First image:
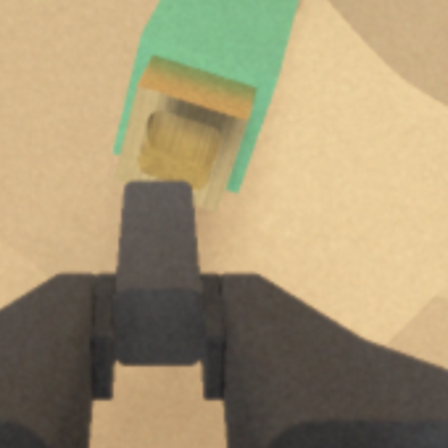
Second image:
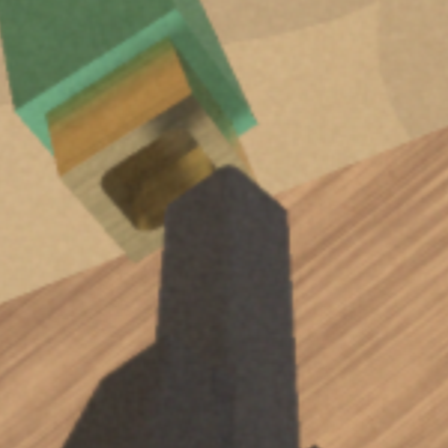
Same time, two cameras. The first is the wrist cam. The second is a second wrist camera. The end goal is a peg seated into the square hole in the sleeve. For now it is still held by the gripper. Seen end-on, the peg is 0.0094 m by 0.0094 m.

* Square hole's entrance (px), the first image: x=178, y=151
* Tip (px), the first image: x=158, y=213
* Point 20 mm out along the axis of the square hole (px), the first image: x=148, y=229
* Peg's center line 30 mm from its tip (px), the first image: x=158, y=311
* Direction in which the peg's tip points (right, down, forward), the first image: [0.00, -0.43, 0.90]
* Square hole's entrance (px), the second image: x=162, y=181
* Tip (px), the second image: x=226, y=213
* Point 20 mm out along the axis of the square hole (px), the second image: x=214, y=337
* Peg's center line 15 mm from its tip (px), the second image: x=225, y=343
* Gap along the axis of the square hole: 8.6 mm
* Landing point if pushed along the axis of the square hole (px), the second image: x=203, y=154
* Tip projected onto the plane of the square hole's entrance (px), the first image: x=170, y=180
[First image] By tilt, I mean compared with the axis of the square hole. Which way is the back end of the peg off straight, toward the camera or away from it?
Toward the camera, by 15°.
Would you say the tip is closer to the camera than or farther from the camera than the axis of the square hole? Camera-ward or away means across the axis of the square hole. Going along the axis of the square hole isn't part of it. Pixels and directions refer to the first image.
Farther
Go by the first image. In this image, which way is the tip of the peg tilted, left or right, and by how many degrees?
Left, 7 degrees
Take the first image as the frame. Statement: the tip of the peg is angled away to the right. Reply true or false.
false
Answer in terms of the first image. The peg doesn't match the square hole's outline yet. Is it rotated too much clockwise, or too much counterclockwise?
It's rotated too much counterclockwise.
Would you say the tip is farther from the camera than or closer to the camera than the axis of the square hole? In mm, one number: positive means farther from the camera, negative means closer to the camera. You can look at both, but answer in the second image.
-1.2
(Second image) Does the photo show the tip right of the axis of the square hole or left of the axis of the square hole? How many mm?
Right, 5.0 mm
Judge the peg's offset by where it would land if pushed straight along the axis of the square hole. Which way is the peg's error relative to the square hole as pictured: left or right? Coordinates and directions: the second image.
Right
